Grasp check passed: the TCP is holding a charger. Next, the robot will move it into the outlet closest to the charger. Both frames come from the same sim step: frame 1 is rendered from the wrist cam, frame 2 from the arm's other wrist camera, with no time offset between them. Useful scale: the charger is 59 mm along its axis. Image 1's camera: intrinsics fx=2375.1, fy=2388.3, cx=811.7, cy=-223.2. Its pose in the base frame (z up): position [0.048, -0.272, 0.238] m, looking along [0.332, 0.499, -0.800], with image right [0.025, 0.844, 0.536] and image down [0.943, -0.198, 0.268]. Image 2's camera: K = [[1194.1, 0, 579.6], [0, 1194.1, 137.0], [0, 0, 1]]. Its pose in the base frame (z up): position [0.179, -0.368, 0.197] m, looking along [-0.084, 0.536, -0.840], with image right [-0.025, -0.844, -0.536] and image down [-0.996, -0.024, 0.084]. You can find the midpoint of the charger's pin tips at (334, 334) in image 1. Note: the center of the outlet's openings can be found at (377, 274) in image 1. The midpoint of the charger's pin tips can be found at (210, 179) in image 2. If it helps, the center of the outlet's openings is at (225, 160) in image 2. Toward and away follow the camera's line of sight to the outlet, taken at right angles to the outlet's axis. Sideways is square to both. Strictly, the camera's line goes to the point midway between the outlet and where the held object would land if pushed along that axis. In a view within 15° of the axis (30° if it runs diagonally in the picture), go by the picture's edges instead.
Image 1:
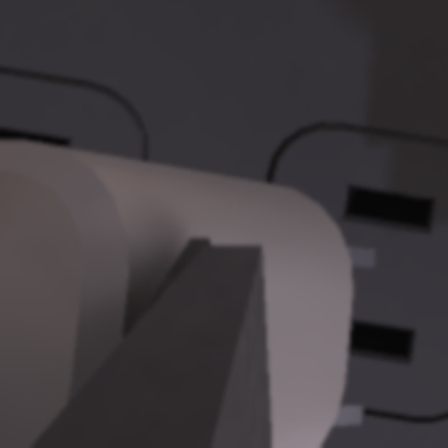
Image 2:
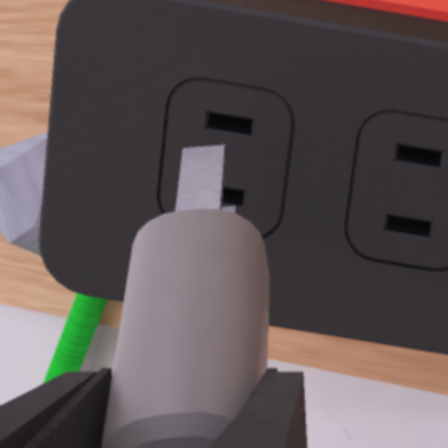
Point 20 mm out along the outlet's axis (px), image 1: (333, 376)
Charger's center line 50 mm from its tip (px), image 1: (42, 326)
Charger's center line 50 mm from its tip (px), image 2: (189, 425)
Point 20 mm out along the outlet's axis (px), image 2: (187, 189)
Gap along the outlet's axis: 12.7 mm
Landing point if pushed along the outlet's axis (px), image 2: (232, 161)
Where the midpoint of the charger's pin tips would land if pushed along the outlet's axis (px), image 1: (362, 272)
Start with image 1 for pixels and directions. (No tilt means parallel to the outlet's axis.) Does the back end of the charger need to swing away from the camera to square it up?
Yes
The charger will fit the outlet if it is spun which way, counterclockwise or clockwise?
clockwise
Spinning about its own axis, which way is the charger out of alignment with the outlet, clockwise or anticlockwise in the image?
It's out anticlockwise.
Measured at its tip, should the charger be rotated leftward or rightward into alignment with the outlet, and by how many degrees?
Leftward, 20°
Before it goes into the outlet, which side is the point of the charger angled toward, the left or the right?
It's angled toward the right.
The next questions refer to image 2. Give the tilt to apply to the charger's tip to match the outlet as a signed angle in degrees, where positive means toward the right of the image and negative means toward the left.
+11°
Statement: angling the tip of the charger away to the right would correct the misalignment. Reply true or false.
true
